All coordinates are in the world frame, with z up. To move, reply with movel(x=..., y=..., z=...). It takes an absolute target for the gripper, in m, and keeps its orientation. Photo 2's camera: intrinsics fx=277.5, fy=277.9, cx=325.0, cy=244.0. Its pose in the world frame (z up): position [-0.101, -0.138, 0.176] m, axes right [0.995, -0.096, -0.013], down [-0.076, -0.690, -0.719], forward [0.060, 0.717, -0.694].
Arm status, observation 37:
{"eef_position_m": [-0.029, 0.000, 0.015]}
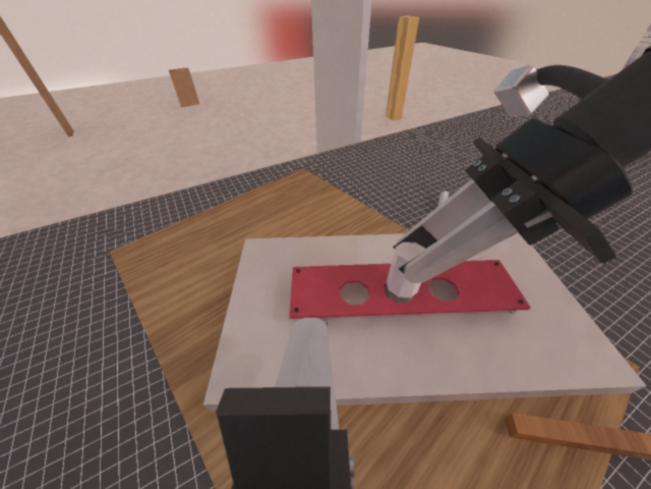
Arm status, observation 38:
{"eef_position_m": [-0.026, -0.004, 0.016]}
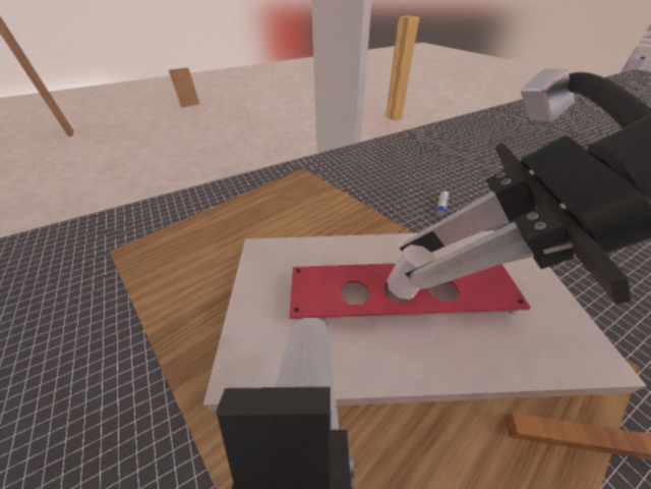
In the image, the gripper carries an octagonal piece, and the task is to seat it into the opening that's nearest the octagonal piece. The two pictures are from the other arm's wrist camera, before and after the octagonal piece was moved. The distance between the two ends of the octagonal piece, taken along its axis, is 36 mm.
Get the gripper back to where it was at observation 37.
movel(x=-0.029, y=0.000, z=0.015)

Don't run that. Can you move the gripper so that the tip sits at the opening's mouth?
movel(x=-0.028, y=-0.005, z=0.012)
